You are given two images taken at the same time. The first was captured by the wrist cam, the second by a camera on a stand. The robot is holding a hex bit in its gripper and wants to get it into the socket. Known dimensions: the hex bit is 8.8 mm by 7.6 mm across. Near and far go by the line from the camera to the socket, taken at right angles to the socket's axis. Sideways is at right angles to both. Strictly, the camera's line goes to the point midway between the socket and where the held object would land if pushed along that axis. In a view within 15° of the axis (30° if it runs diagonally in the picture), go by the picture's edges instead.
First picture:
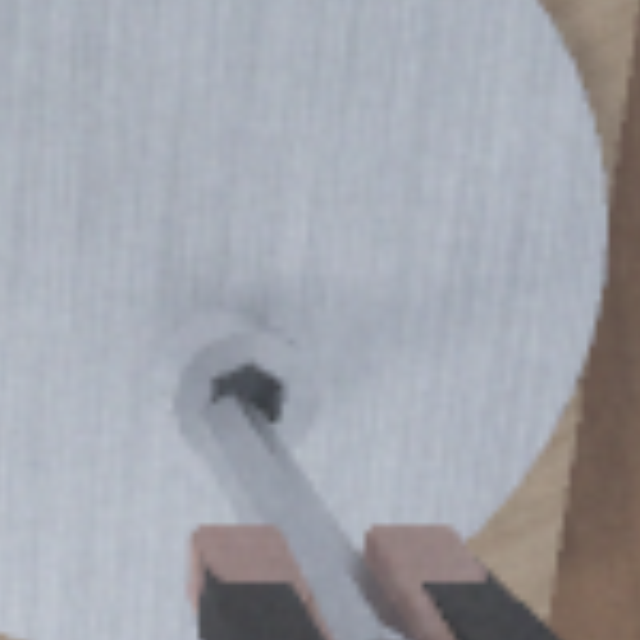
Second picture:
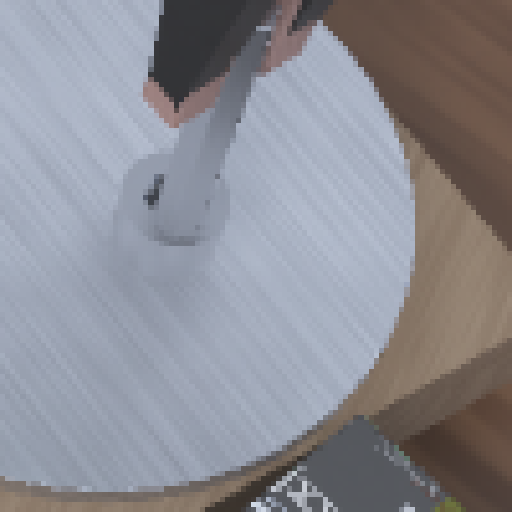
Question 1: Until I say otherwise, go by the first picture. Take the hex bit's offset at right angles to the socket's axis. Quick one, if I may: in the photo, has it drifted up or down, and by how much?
Down, 3.1 mm

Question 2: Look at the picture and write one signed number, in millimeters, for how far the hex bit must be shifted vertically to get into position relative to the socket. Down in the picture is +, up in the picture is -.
-3.1 mm

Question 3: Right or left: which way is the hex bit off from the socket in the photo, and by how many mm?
Left, 2.1 mm

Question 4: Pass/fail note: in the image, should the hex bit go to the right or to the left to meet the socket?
To the right

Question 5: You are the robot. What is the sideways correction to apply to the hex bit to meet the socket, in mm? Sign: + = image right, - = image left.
+2.1 mm
